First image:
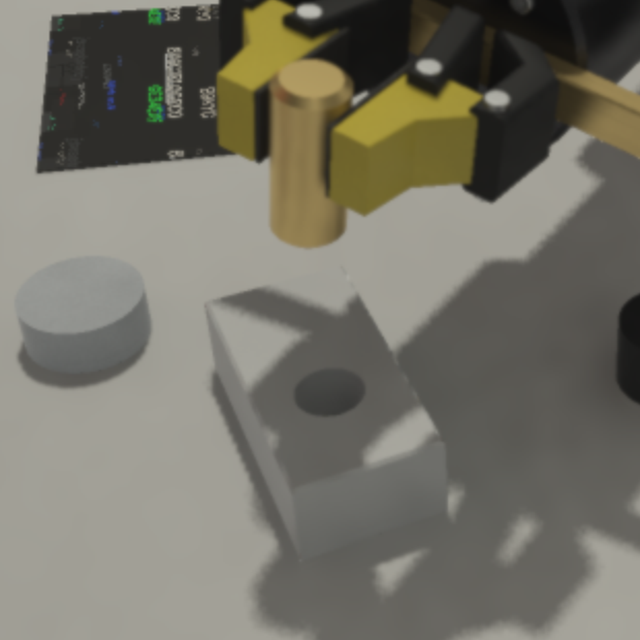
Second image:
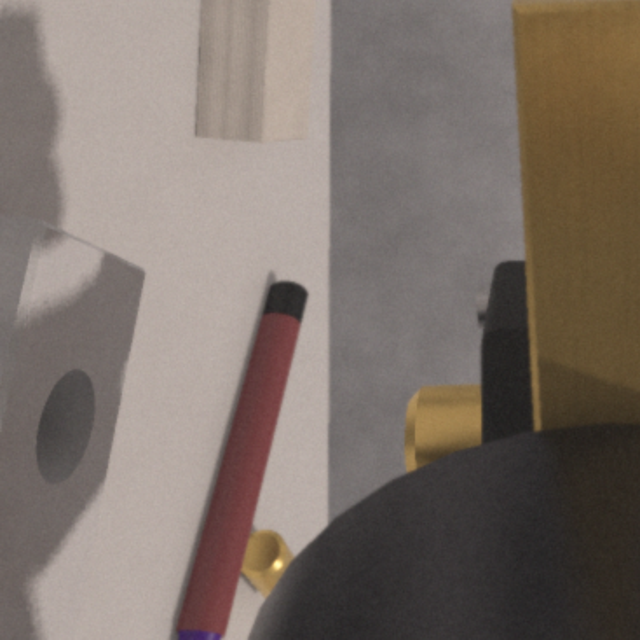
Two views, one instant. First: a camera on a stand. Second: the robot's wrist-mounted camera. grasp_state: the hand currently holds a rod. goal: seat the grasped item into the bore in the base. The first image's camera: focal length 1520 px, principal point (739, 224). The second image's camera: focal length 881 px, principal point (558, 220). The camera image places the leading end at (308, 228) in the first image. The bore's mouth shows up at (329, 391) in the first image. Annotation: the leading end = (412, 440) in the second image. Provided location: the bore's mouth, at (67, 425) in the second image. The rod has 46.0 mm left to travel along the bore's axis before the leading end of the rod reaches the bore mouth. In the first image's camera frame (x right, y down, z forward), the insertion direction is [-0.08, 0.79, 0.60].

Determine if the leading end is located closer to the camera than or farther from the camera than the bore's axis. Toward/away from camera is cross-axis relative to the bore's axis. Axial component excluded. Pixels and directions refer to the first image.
Closer
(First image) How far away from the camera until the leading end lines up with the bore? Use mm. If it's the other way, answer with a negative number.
+2
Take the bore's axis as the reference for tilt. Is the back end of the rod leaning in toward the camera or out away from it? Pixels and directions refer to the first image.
toward
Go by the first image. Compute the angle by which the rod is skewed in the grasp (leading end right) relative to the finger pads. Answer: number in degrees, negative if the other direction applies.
0
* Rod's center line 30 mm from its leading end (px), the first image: (311, 107)
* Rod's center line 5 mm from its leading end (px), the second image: (448, 439)
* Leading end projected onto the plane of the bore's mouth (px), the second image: (73, 413)
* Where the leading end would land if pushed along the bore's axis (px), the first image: (327, 398)
